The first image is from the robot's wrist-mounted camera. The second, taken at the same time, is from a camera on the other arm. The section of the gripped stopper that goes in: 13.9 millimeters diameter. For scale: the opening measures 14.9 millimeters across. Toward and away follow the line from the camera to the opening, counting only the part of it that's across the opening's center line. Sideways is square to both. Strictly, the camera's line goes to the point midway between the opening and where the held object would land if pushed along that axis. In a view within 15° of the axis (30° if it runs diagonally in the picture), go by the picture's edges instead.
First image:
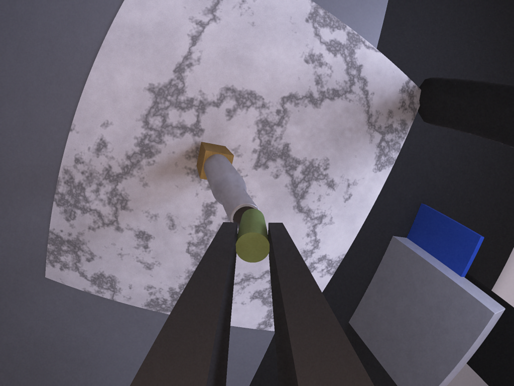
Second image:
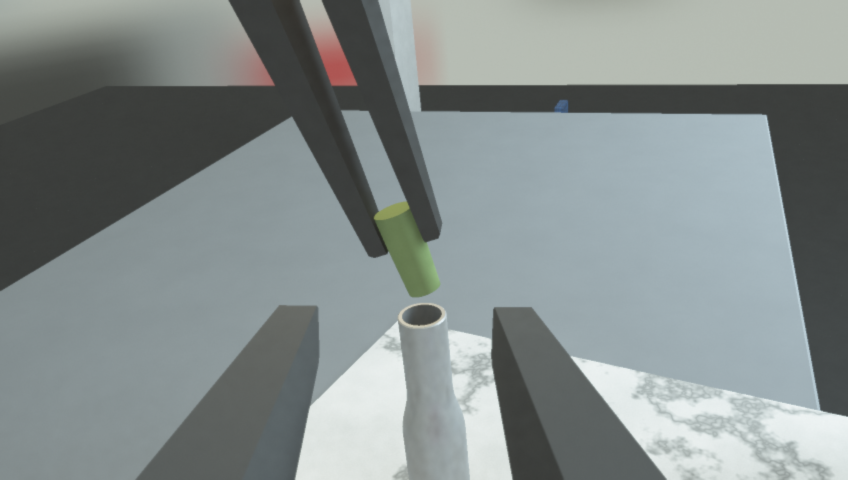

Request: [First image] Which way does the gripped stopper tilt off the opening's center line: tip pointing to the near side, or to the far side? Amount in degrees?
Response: 10 deg to the far side
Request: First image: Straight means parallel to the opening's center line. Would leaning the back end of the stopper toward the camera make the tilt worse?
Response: Yes
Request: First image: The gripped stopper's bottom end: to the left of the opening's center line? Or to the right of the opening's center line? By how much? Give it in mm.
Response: 3.0 mm right
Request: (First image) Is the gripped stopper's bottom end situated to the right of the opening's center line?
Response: yes
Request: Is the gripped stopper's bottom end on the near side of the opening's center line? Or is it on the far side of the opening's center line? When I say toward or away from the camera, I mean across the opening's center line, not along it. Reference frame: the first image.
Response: near side
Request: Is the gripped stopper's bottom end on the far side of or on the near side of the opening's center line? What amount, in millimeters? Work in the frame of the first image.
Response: 2.2 mm to the near side
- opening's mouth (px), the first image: [245, 218]
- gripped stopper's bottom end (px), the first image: [252, 219]
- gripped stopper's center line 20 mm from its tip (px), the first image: [252, 235]
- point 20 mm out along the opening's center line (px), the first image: [255, 234]
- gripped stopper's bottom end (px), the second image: [424, 288]
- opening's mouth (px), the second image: [421, 314]
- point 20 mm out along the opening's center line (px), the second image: [416, 267]
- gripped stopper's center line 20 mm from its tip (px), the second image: [405, 241]
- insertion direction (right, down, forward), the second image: [0.09, 0.90, 0.42]
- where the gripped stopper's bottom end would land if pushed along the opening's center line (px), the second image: [426, 309]
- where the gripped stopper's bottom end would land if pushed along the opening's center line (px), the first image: [248, 212]
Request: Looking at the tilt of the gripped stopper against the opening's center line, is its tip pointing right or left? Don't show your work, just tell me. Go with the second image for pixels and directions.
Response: right
